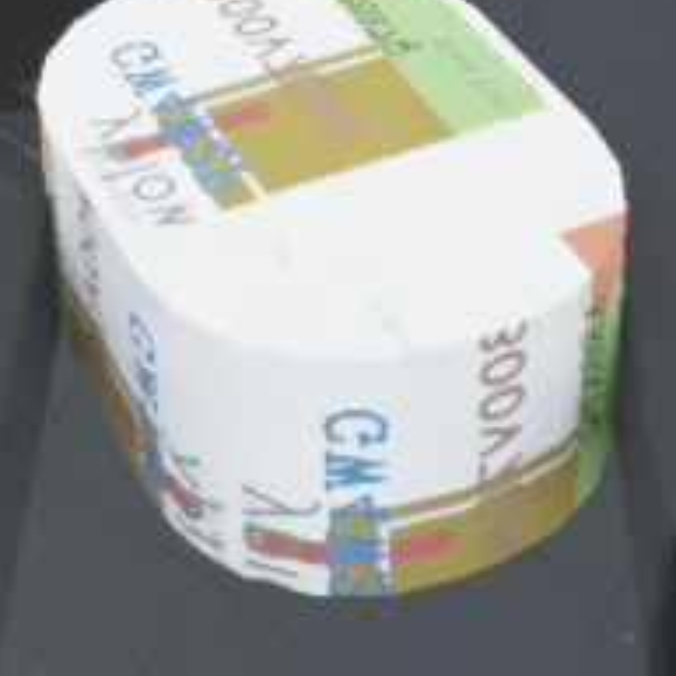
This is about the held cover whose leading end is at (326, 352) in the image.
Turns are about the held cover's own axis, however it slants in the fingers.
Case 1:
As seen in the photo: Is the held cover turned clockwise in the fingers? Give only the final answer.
No
